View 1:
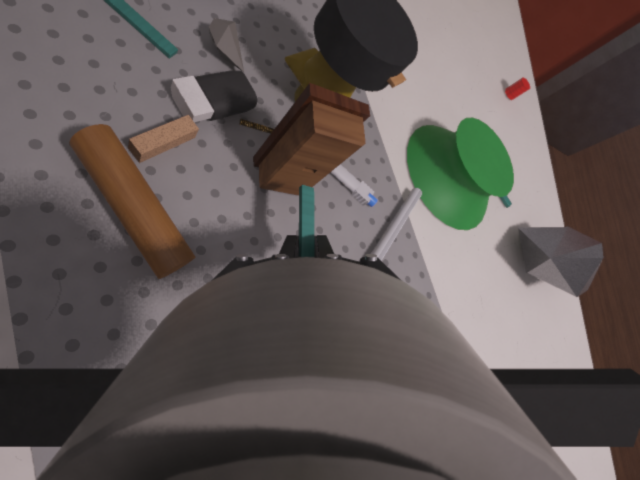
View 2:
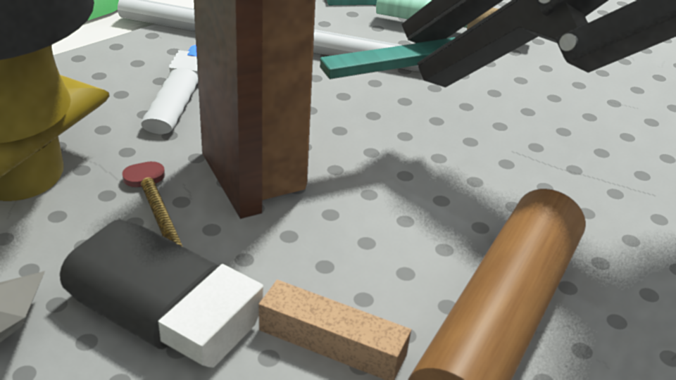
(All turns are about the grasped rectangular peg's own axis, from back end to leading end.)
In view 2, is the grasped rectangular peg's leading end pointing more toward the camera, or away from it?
toward
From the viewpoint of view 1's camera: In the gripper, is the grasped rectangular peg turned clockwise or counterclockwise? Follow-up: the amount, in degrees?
clockwise, 31 degrees
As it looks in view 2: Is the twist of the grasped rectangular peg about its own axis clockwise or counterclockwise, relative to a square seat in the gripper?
counterclockwise
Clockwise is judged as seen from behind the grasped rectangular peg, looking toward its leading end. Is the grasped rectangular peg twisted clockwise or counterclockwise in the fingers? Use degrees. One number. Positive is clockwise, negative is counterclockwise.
31
